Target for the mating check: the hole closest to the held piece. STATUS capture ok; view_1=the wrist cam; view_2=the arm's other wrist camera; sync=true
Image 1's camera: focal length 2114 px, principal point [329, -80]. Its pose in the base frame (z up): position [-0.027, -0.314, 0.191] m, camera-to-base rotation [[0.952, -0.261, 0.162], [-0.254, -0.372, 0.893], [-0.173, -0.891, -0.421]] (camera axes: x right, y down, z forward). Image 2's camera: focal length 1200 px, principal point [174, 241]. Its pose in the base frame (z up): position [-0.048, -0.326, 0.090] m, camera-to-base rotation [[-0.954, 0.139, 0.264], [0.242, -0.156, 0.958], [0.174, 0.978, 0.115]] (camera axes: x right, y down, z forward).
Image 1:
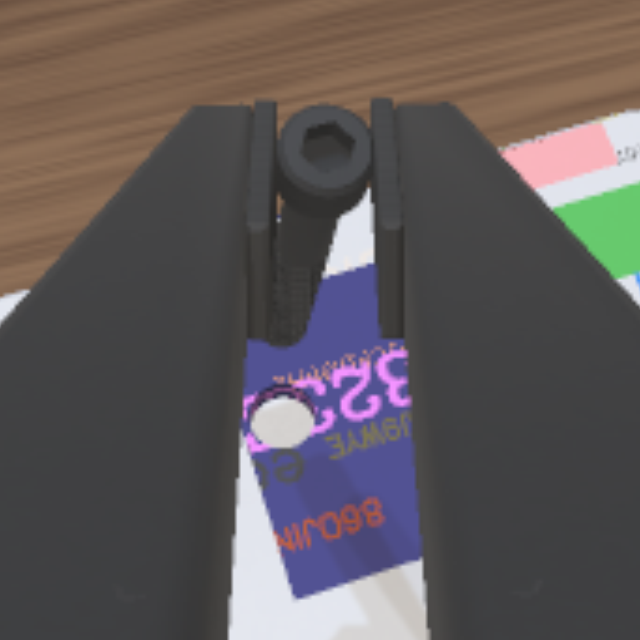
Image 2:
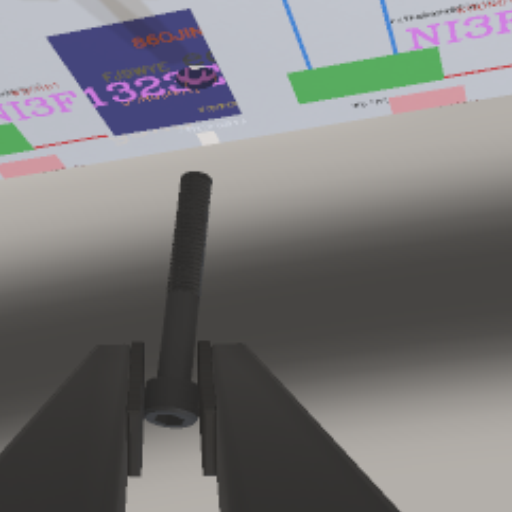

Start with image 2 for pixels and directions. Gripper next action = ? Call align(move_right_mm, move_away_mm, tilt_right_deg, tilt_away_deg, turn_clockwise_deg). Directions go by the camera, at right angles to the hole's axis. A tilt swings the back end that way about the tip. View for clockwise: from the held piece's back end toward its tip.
align(0.2, -2.5, 7, 1, 0)
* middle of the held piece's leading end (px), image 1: [281, 323]
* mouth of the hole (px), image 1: [282, 415]
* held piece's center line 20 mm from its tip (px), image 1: [309, 216]
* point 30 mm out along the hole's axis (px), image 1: [272, 263]
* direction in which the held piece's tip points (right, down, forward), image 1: [-0.11, 0.51, 0.85]
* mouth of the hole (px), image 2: [196, 78]
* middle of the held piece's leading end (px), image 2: [196, 178]
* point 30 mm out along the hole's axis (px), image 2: [201, 300]
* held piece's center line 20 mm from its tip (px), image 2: [179, 329]
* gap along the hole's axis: 12.9 mm
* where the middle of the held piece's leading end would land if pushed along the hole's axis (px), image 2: [194, 89]
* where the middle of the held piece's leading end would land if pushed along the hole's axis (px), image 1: [284, 384]
